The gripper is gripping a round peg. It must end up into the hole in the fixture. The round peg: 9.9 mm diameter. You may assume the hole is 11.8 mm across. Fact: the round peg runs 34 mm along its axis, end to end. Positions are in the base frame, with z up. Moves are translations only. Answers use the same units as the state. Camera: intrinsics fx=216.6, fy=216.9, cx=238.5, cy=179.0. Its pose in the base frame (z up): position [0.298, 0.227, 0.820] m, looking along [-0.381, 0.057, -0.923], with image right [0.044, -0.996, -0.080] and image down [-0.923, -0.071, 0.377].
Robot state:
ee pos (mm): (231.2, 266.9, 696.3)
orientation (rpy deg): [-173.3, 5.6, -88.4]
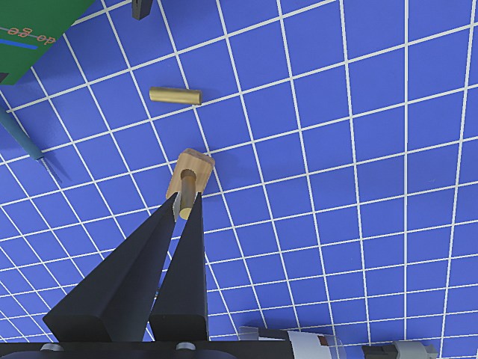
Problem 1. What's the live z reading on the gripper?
696.3 mm

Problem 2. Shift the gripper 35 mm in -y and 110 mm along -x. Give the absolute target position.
(121.2, 231.9, 696.3)
